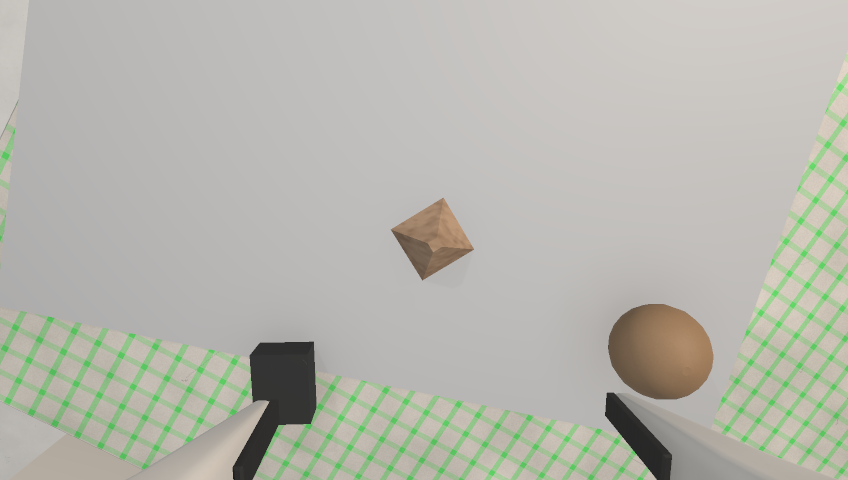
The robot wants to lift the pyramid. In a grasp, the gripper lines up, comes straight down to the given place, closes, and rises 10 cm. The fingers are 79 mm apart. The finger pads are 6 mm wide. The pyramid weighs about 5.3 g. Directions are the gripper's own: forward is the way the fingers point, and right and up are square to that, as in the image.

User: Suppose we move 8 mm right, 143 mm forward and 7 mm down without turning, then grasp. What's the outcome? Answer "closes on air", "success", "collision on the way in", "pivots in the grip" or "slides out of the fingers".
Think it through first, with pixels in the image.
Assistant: Open fingertips: (364, 284) and (506, 283)
Their height above the table: 12 mm
Way in: clear.
Between the pads: nothing. They close 8 mm short of it.
Answer: closes on air

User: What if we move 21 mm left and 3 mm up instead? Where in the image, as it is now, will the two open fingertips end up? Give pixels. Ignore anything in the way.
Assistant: (189, 401) and (522, 394)

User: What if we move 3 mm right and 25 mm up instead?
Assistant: (288, 310) and (624, 305)
